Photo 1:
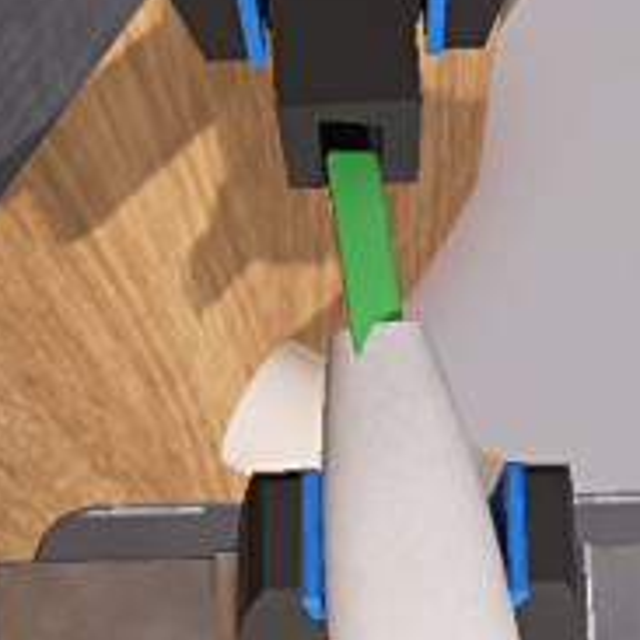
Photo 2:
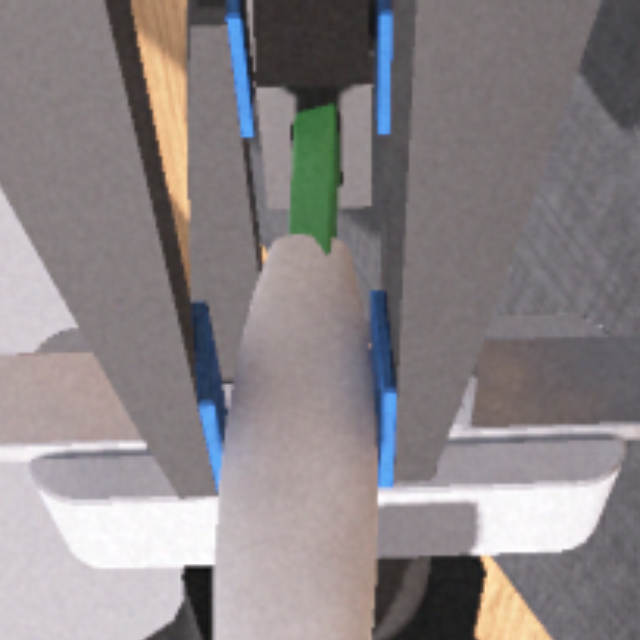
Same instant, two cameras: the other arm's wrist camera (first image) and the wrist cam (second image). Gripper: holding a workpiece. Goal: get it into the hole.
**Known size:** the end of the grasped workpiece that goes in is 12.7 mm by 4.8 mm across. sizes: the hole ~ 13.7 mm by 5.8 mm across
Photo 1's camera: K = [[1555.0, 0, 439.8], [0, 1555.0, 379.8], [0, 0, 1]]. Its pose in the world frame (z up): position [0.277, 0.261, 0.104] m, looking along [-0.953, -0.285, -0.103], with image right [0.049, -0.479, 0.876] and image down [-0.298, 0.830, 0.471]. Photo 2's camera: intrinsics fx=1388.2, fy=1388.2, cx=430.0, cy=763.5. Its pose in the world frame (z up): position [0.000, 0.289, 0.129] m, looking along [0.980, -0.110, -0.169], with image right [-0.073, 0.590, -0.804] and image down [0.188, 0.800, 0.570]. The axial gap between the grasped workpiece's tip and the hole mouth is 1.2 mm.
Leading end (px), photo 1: [352, 171]
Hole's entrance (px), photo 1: [351, 147]
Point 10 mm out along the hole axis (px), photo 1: [357, 250]
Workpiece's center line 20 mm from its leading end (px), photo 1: [382, 376]
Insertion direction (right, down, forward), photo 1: [-0.07, -0.97, 0.22]
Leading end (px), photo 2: [317, 141]
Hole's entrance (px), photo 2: [317, 150]
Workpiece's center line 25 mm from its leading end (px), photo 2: [308, 334]
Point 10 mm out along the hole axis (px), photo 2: [320, 224]
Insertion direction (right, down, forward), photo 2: [-0.06, -0.96, 0.26]
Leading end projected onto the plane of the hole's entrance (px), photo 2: [316, 132]
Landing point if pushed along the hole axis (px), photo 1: [351, 159]
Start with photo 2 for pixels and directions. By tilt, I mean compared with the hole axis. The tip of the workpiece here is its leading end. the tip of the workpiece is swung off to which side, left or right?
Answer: right
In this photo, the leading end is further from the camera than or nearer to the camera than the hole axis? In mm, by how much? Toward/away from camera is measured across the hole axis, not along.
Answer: 3.0 mm nearer
